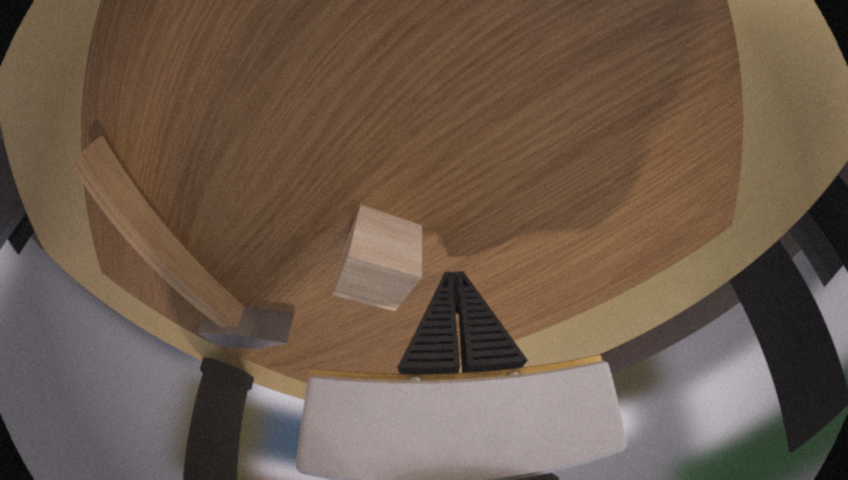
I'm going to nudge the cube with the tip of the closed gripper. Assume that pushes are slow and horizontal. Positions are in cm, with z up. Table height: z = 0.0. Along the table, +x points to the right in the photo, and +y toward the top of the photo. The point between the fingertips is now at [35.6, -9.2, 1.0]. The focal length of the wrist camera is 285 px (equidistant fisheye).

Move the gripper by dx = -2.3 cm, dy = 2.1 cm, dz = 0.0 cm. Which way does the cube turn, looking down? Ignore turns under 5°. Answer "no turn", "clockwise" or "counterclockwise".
counterclockwise
